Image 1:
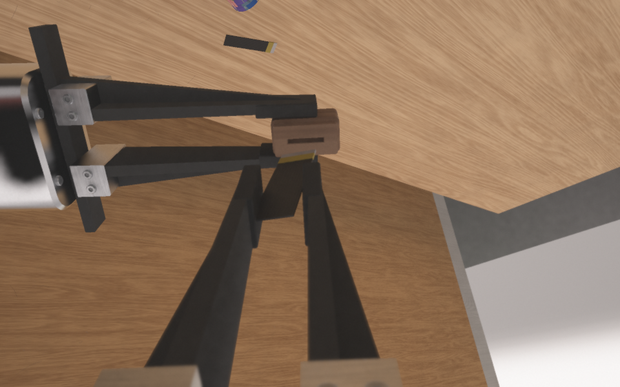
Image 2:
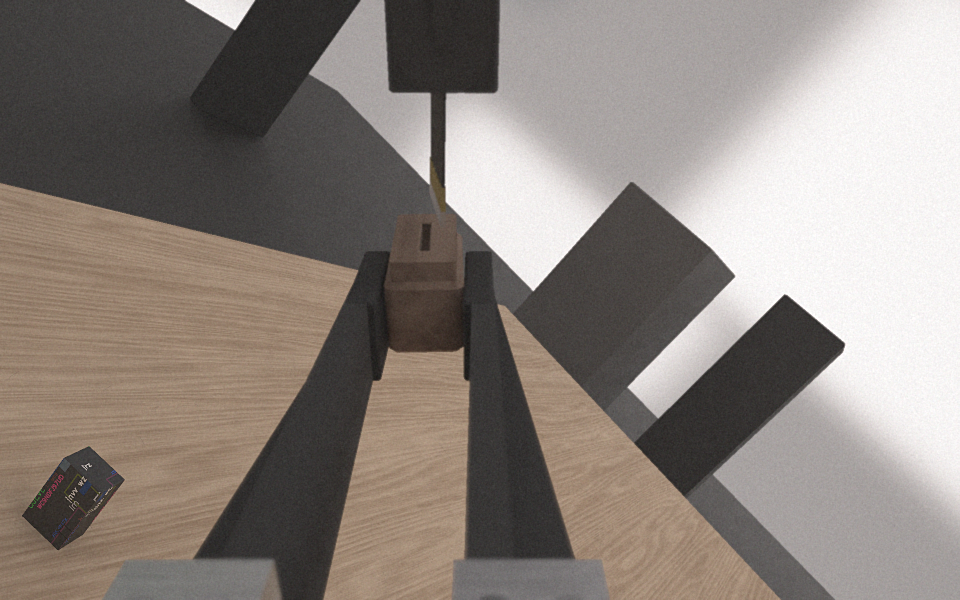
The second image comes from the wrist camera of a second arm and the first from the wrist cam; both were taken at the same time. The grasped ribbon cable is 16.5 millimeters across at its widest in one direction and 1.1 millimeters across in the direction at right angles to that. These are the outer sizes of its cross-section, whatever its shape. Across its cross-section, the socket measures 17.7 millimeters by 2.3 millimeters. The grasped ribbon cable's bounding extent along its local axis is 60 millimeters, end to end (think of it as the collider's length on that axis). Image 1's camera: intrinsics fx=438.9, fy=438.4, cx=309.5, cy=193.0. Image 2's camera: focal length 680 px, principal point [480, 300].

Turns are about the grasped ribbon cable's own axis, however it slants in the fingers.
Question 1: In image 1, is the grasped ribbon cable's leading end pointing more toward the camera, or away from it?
away
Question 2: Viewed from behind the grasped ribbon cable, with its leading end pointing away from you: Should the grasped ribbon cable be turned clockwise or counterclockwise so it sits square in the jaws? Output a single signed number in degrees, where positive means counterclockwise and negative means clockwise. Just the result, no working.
-11
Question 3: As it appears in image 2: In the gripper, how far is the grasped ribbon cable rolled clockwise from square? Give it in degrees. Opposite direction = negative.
-11
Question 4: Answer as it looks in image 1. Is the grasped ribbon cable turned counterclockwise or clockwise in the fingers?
counterclockwise
